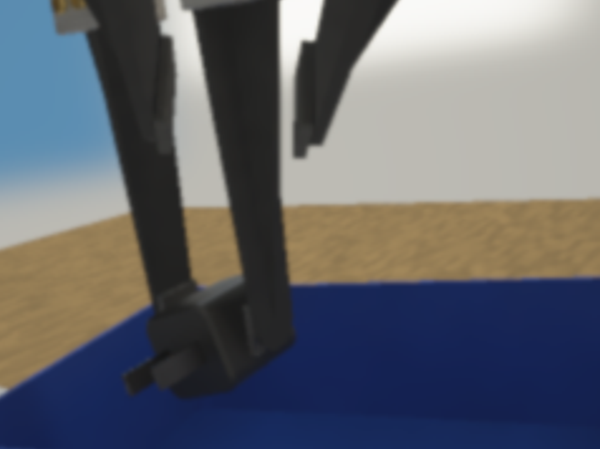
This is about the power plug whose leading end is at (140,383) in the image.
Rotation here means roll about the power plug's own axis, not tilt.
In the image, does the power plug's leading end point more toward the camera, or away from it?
toward

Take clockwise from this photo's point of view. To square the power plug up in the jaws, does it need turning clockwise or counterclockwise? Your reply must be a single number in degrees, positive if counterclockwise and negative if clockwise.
-18
